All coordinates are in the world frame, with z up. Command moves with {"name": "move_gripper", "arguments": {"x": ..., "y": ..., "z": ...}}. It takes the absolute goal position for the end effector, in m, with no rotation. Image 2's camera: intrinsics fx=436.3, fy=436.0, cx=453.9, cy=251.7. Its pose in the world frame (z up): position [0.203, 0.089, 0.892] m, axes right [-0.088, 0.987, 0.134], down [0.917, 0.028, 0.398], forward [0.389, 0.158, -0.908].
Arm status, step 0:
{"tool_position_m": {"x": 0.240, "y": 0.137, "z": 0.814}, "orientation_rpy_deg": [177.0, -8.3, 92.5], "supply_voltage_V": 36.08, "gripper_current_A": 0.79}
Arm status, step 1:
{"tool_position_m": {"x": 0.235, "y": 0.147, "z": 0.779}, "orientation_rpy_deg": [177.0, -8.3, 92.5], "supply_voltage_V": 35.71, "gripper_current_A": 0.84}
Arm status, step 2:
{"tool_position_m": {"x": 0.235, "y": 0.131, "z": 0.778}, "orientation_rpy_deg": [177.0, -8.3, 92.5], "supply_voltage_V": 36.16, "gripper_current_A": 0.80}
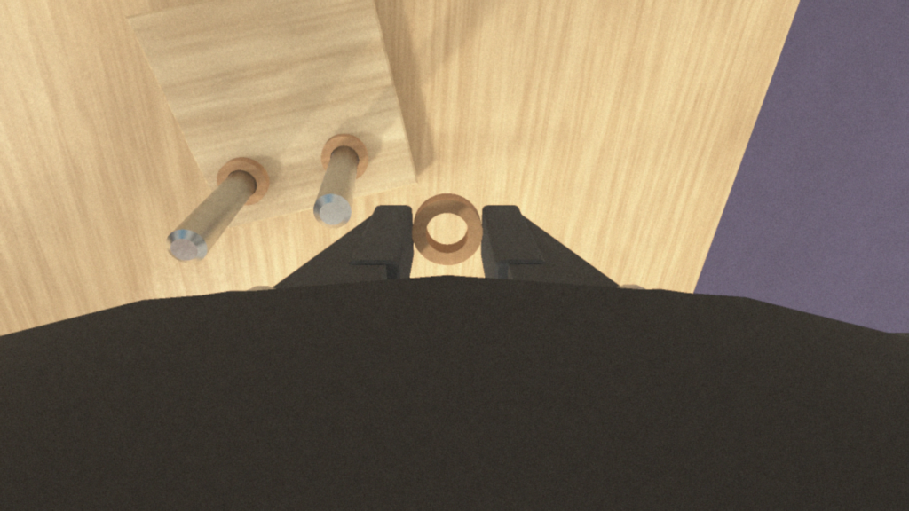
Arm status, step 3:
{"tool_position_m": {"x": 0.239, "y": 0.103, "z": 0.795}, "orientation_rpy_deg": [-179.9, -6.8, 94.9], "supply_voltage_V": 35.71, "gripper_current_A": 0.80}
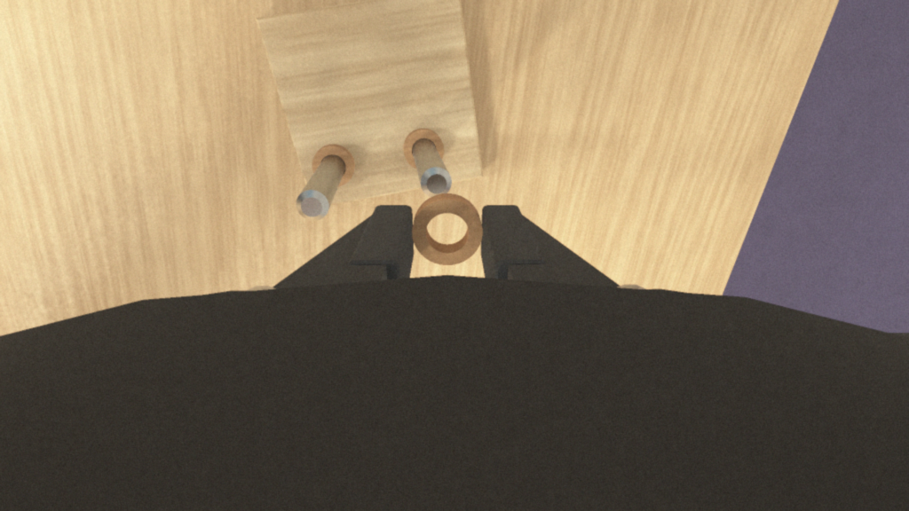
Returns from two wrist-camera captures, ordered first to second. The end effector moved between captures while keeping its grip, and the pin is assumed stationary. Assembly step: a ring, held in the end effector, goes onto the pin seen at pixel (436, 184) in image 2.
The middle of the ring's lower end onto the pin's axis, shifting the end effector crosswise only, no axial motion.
{"name": "move_gripper", "arguments": {"x": 0.236, "y": 0.103, "z": 0.795}}

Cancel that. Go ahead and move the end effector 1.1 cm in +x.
{"name": "move_gripper", "arguments": {"x": 0.250, "y": 0.103, "z": 0.795}}

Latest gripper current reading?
0.80 A

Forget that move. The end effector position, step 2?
{"x": 0.235, "y": 0.131, "z": 0.778}
